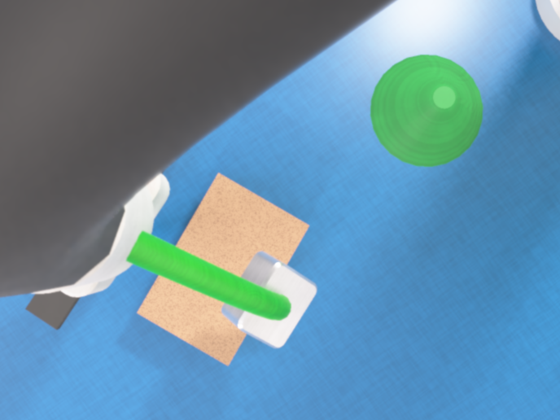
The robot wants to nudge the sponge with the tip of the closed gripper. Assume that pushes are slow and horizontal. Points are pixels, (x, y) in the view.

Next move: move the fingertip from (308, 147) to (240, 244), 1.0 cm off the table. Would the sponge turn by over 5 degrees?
No
